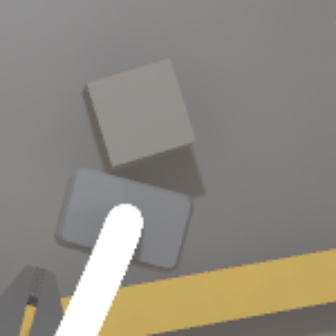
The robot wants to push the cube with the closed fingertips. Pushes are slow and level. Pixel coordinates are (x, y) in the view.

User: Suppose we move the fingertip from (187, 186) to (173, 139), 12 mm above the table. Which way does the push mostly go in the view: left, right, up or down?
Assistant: up

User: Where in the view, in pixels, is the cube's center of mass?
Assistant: (137, 116)

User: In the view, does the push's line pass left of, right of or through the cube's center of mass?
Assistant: Right of it

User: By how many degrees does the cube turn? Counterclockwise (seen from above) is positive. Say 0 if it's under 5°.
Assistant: 10
